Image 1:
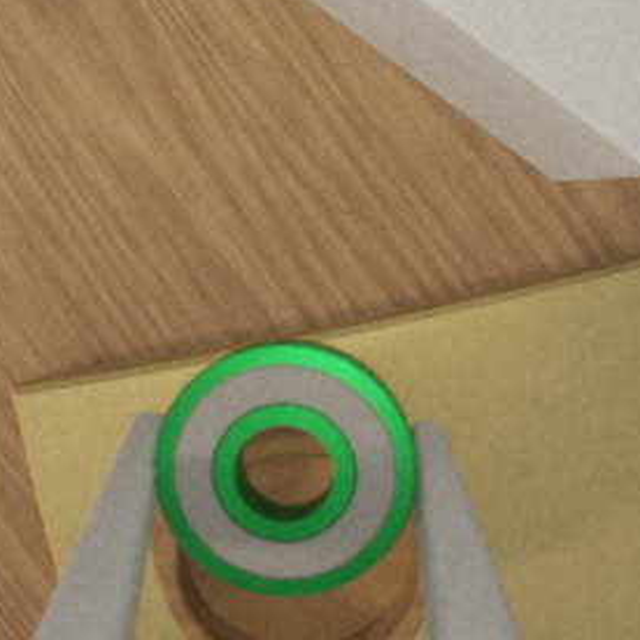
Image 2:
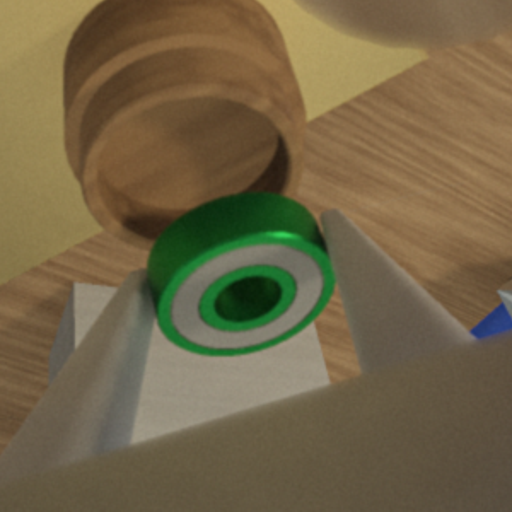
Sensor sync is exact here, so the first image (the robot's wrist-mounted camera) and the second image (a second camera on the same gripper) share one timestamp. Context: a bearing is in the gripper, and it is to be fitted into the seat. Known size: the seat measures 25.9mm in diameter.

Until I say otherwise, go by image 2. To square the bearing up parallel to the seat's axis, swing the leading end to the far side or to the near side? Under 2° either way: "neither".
Far side

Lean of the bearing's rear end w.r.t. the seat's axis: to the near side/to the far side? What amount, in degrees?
Far side, 3.9°

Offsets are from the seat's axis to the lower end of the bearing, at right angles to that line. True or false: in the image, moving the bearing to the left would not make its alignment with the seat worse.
True

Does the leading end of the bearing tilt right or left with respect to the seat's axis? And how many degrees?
Left, 4.8°

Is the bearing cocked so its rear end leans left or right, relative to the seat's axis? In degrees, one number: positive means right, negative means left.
4.8

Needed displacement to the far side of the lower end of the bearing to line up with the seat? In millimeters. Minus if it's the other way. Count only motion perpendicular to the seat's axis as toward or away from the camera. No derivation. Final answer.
-13.0

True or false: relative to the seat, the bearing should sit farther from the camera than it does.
False
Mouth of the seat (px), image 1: (299, 569)
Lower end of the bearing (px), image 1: (290, 459)
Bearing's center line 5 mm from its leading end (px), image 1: (286, 468)
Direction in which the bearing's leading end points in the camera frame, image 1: [0.05, 0.19, 0.98]
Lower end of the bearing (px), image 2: (234, 256)
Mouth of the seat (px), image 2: (194, 176)
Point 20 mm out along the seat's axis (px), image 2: (213, 286)
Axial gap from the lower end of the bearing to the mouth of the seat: 3.3 mm
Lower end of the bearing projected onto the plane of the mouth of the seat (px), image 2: (231, 239)
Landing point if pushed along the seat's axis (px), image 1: (290, 451)

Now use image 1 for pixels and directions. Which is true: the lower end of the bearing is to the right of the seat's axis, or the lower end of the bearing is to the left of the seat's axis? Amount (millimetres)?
Left, 1.0 mm

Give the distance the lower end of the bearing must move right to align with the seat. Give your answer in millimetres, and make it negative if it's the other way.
1.0
